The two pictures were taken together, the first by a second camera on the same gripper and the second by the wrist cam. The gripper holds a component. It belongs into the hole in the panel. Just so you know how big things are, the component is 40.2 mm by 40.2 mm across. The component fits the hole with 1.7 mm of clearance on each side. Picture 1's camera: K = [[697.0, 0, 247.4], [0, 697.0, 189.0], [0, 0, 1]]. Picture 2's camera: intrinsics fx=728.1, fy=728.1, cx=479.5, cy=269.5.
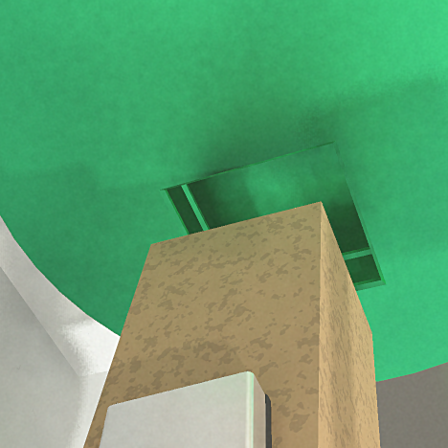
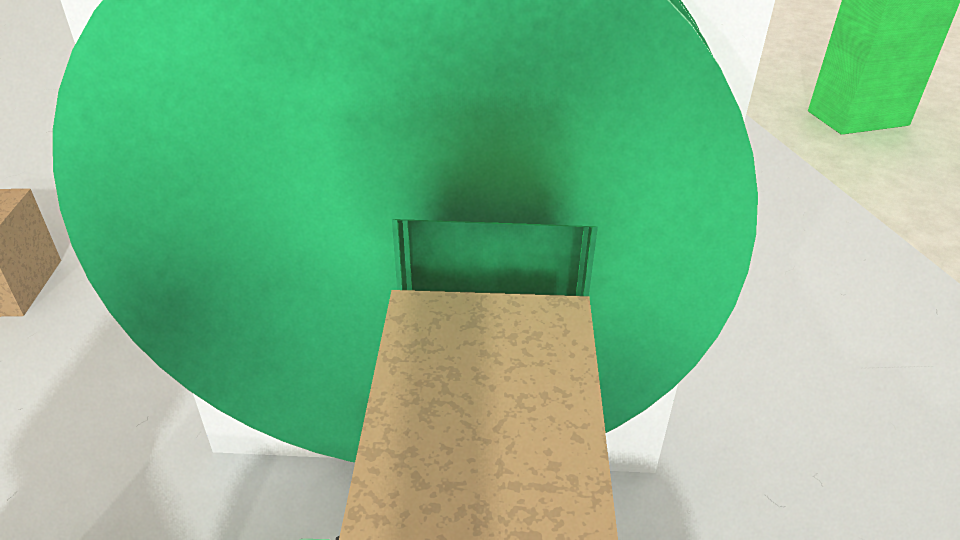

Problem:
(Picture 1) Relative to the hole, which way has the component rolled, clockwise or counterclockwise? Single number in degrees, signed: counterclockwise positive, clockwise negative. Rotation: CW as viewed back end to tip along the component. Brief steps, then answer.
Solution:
Across its tip, its midline runs from (186, 307) to (348, 271)
Matched to the hole, that would run from (186, 307) to (348, 271)
So it's rolled about 0°
So: 0
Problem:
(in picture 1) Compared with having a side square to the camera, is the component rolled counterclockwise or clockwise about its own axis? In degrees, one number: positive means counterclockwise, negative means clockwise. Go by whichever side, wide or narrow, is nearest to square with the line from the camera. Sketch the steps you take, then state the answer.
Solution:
Across its tip, its midline runs from (186, 307) to (348, 271)
Square to the camera, that would run from (179, 279) to (350, 299)
So it's rolled about 25° counterclockwise
So: 25
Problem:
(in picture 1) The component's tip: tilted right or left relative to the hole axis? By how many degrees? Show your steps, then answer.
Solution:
Tip at (264, 289)
20 mm back along its center line: (257, 354)
If it were straight, that would be at (258, 353)
The difference has a component of 0.6 px left
At about 4.78 px/mm, that's 0.6 / 4.78 = 0.1 mm
Its back end leans asin(0.1 / 20) = 0° that way
So: 0°
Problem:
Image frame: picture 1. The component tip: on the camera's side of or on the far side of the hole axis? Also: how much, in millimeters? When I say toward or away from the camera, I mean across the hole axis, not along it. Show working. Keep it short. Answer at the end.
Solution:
Picture 1: tip at (264, 289), hole at (275, 238)
Picture 2: tip at (488, 362), hole at (492, 301)
Let g be the gap along the axis, d the offset away from picture 1's camera, and s the offset to the right in picture 1
s ≈ -1.5 mm
In picture 1 it looks 12.1 mm out along the axis: 0.61 g + 0.79 d + 0.01 s = 12.1
In picture 2 it looks -0.1 mm across the axis (right is positive): 0.92 d + 0.39 s = -0.1
Solving: g = 19.2 mm, d = 0.5 mm
So: 0.5 mm to the far side
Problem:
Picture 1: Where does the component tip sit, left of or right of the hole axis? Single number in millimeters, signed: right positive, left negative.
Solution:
-1.5
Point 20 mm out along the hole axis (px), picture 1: (271, 291)
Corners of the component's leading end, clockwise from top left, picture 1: (151, 244), (321, 201), (372, 332), (217, 362)
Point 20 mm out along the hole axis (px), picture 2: (488, 360)
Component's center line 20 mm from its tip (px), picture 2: (485, 435)
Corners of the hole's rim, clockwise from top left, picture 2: (396, 222), (592, 229), (575, 369), (406, 362)
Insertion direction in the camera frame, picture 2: [0.05, -0.61, 0.79]
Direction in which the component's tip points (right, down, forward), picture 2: [0.04, -0.62, 0.78]
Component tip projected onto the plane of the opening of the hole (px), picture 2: (491, 306)
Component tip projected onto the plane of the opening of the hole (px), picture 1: (269, 239)
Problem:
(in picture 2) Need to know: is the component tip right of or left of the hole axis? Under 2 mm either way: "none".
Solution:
none
